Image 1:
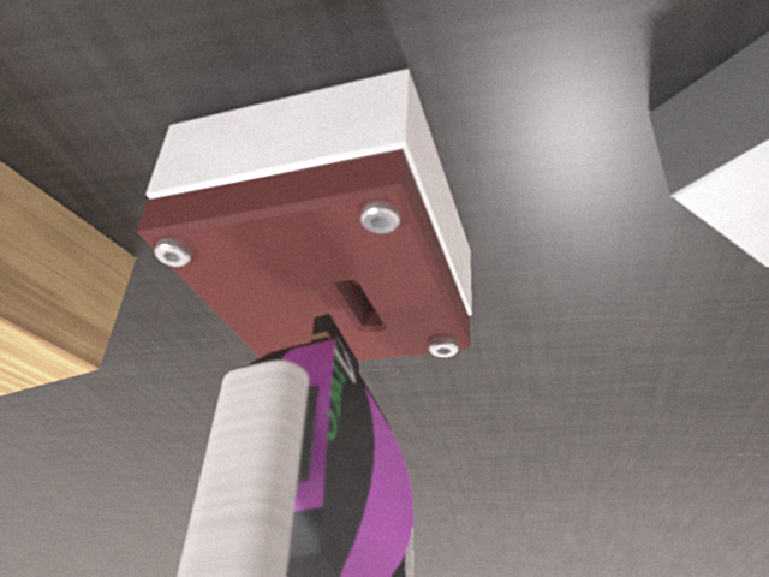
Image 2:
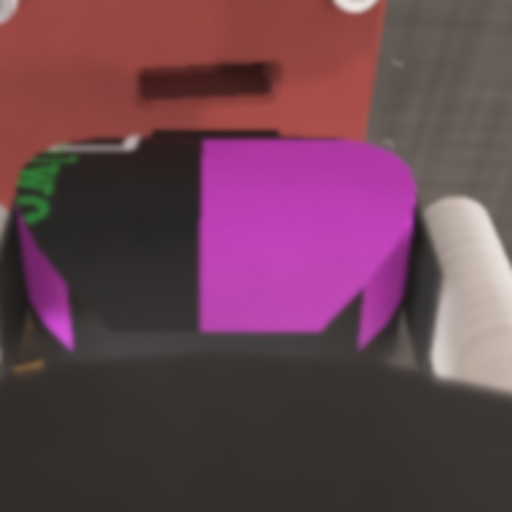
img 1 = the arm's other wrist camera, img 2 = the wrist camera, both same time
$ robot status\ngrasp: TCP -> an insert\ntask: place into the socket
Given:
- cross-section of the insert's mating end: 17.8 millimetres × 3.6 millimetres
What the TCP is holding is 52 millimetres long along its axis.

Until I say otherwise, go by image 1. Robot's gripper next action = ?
Tilt the insert's back end 12 degrees further from the camera, pivoting on its tip. Turn it 2 degrees clockwise, as seen from its back end. Shift the insert 0.004 m to the right and 0.002 m nearer to the camera. Then guide it straight in.
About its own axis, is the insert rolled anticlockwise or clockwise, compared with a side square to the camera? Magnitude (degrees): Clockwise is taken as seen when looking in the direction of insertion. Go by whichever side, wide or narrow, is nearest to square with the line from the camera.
25 degrees anticlockwise
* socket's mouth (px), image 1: [359, 307]
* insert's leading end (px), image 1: [337, 340]
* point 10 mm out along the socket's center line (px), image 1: [355, 346]
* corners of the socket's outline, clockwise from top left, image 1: [332, 285], [355, 282], [384, 328], [362, 330]
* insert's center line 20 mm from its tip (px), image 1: [331, 417]
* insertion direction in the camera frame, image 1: [0.06, -0.82, 0.56]
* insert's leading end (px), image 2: [215, 139]
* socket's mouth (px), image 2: [208, 84]
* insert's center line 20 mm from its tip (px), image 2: [215, 210]
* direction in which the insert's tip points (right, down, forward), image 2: [0.00, -0.54, 0.84]
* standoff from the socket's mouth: 0.008 m
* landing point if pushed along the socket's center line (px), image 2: [206, 111]
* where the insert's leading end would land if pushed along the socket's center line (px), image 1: [340, 309]
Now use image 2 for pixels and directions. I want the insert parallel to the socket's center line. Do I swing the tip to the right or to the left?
left
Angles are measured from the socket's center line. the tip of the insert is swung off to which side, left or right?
right
